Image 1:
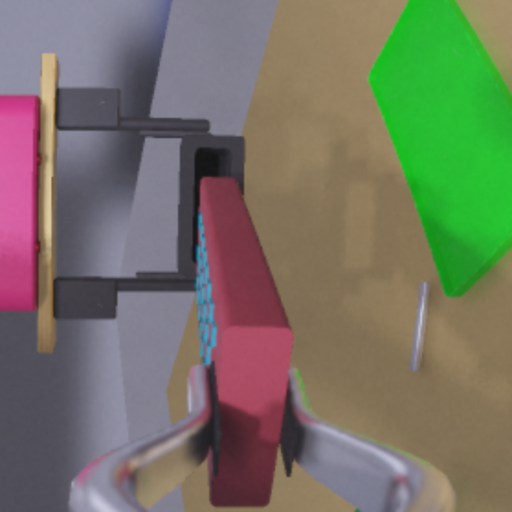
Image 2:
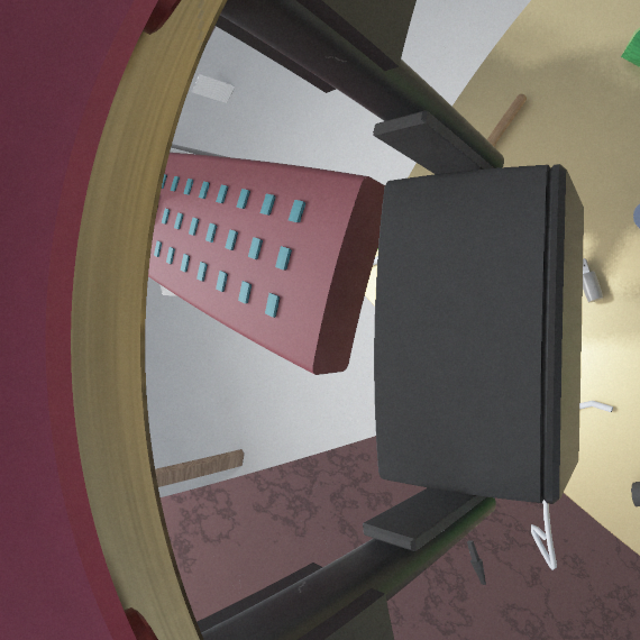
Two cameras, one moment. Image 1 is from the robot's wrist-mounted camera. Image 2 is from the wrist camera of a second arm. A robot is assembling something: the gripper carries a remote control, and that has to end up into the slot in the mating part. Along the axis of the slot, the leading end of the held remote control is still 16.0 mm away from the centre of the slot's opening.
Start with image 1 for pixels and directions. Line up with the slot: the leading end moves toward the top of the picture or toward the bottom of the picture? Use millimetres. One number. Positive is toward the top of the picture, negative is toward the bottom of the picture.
11.1
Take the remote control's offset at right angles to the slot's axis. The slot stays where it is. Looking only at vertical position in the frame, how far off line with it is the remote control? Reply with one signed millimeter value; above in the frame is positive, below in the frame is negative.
-11.1 mm
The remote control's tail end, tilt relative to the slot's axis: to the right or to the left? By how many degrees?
0.9° left
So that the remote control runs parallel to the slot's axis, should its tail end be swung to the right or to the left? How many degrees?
0.9° right
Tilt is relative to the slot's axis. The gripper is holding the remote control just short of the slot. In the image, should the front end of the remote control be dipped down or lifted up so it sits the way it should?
down
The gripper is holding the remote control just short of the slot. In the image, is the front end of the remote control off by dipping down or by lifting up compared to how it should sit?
up
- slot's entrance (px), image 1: (211, 206)
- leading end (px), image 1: (216, 236)
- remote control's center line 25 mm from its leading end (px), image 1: (220, 260)
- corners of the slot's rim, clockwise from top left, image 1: (195, 147), (232, 148), (228, 265), (191, 263)
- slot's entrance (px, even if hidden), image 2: (407, 330)
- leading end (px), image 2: (351, 278)
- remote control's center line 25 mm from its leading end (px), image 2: (283, 255)
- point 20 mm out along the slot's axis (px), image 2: (334, 328)
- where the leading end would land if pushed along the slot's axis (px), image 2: (411, 276)
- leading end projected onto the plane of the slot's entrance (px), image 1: (213, 234)
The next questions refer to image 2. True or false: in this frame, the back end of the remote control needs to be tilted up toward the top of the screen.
False
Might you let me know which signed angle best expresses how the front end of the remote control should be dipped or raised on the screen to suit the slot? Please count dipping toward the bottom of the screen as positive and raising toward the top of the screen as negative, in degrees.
-15.5°
